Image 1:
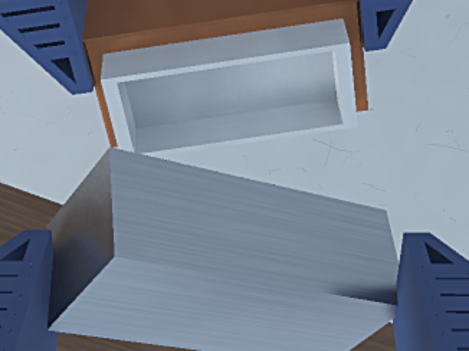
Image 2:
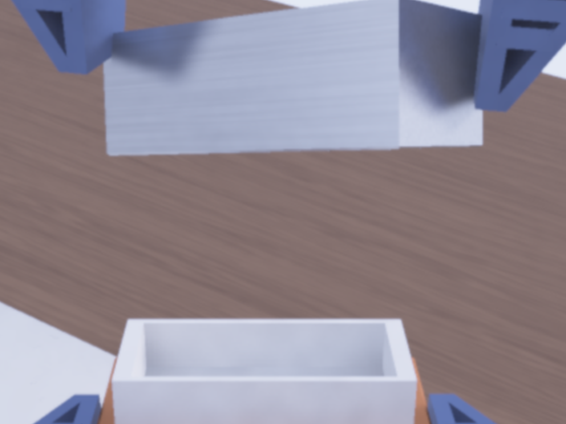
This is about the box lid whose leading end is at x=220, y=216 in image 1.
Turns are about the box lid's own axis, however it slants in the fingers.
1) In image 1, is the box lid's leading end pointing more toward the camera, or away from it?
Away
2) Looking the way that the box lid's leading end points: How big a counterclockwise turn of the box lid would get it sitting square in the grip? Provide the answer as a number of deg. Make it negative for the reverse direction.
+30
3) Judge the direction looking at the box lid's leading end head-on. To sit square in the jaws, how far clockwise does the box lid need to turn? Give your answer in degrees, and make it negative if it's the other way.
+30
